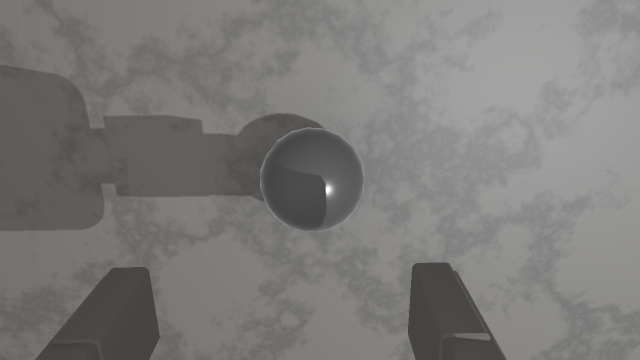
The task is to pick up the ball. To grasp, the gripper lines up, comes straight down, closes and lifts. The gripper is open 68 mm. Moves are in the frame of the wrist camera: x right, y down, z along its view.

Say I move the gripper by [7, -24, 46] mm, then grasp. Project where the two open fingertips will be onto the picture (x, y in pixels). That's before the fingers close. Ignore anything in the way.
[220, 203] and [404, 201]

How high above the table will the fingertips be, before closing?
47 mm

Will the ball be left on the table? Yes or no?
Yes
